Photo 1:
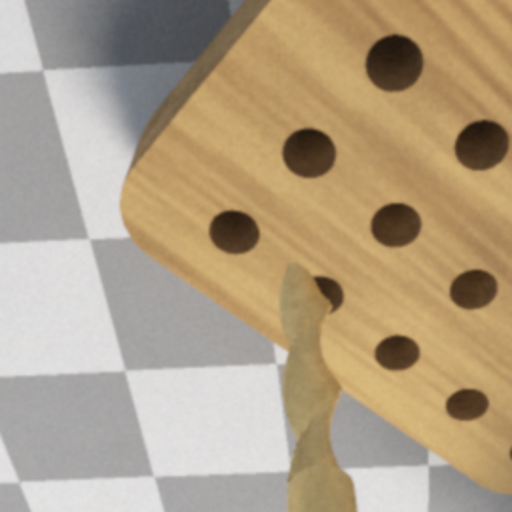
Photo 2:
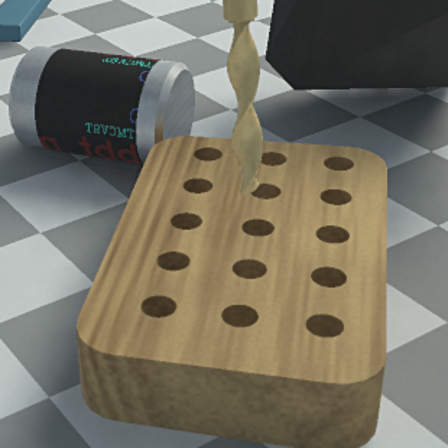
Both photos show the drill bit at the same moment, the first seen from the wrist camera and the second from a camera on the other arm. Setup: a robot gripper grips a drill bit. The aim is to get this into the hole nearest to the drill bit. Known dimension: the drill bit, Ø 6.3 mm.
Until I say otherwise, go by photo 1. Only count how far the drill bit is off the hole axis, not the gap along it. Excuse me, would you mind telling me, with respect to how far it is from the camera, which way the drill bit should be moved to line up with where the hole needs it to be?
Nearer the camera

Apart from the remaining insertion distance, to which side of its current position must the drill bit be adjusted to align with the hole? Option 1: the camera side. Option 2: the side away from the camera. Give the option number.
1

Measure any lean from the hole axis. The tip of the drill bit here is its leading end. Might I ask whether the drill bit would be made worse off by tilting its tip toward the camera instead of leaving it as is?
No

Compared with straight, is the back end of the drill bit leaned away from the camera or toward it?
Toward the camera

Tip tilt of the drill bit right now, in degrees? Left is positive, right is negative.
+4°
